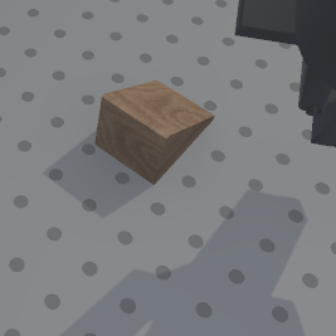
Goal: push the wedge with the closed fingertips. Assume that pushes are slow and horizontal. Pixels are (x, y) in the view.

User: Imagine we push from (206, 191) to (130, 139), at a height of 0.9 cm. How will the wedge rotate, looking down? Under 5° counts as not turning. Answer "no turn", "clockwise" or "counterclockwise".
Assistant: clockwise
